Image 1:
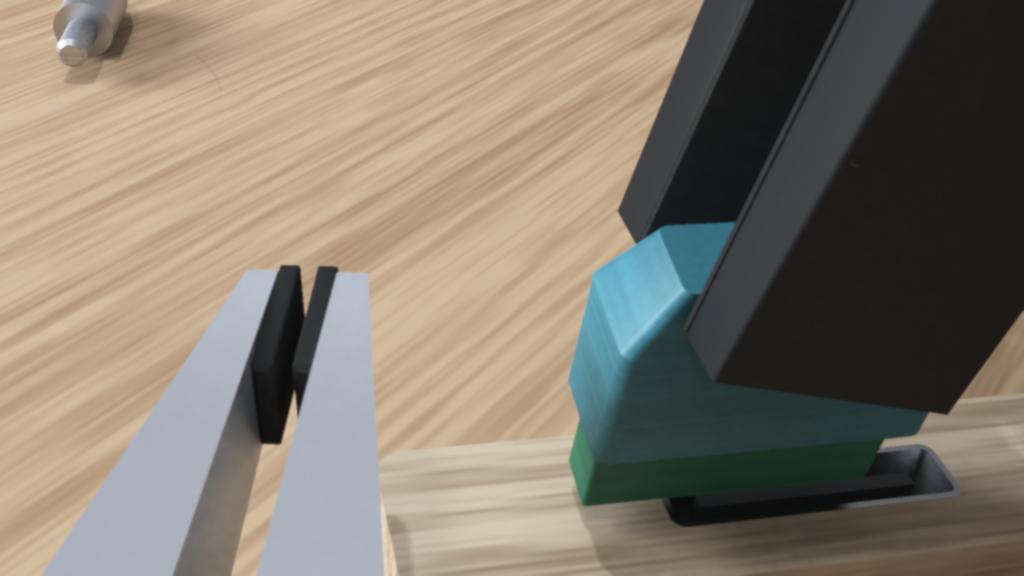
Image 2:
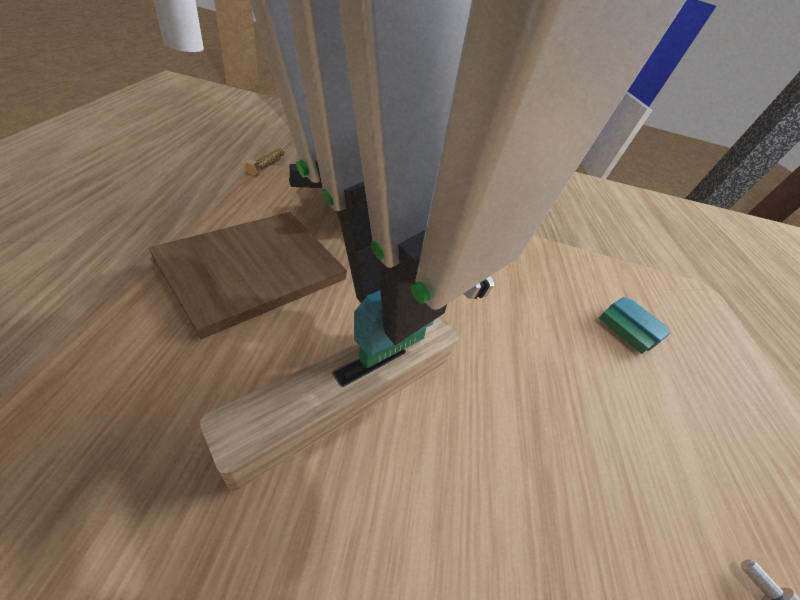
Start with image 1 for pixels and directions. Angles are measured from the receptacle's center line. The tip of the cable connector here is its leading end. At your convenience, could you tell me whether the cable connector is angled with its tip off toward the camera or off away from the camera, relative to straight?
Away
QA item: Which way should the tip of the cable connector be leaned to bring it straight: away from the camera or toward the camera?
The tip should be leaned 8° toward the camera.
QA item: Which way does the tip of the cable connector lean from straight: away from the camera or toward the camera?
The tip leans 8° away from the camera.
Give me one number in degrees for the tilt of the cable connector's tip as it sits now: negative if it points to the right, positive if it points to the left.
+5°
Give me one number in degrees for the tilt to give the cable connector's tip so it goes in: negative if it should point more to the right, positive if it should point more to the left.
-5°
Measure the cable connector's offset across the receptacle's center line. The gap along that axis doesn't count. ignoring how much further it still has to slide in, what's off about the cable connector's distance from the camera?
it's too close
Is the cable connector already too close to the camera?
Yes
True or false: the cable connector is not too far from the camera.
True
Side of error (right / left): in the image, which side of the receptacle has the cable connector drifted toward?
Left
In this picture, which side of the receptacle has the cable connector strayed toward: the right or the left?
It has strayed toward the left.
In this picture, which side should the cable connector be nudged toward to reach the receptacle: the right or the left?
It should be nudged toward the right.
